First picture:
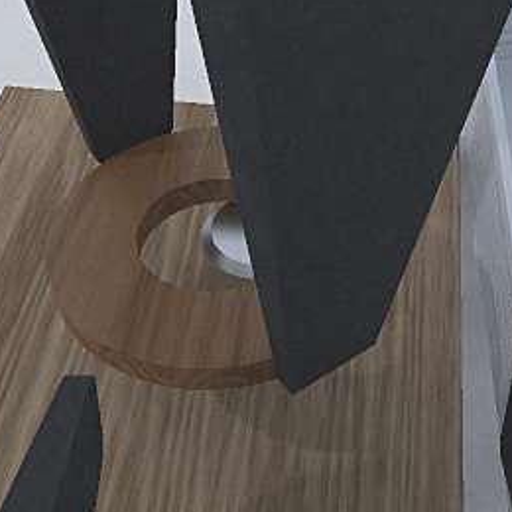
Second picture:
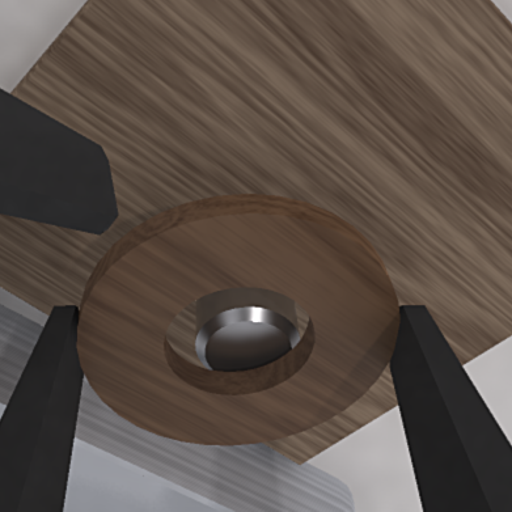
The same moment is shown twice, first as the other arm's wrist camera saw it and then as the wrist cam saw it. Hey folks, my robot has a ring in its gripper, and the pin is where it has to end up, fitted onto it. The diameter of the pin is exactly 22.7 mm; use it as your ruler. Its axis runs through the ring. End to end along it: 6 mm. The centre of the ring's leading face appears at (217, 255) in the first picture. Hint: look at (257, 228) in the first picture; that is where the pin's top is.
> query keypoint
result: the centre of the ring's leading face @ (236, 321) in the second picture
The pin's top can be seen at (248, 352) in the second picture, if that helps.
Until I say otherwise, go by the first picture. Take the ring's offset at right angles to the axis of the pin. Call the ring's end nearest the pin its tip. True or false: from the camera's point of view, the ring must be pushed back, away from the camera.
True
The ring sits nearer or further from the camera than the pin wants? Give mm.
Nearer, 8.5 mm.
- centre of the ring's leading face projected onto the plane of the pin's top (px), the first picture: (217, 262)
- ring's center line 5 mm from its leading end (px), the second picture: (238, 339)
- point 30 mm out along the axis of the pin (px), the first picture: (257, 113)
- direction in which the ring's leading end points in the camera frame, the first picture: [0.04, 0.70, 0.71]
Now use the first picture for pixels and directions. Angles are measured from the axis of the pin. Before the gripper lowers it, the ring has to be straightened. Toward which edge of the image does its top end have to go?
Right
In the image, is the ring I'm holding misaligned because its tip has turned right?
Yes
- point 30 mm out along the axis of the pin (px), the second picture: (256, 478)
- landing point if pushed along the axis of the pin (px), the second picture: (236, 314)
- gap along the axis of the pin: 2.2 mm
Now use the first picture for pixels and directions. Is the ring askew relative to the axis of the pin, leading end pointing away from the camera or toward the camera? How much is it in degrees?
toward, 3°
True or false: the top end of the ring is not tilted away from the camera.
False
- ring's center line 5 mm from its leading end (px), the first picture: (215, 236)
